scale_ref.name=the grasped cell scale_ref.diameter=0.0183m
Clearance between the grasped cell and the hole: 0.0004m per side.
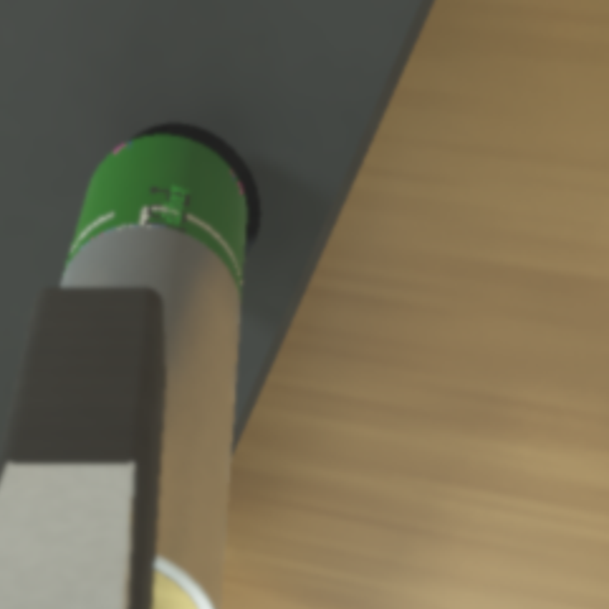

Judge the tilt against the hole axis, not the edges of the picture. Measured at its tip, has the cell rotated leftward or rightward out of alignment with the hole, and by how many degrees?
Leftward, 14°

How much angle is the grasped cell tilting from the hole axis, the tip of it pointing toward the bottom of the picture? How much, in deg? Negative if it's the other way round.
-6

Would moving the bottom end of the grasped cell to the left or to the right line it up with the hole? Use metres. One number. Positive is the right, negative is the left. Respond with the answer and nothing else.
0.000

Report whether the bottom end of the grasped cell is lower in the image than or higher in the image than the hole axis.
Higher

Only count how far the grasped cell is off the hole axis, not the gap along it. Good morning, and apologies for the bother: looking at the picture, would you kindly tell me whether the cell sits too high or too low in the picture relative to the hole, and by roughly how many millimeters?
Too high, by 1 mm

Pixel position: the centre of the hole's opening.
(182, 205)

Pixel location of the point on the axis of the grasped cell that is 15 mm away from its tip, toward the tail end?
(155, 279)

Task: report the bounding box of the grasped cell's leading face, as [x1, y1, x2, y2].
[87, 134, 246, 281]

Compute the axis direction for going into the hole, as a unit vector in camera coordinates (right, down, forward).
[0.30, -0.57, 0.77]

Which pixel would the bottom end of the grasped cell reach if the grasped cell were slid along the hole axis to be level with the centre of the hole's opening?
(179, 197)
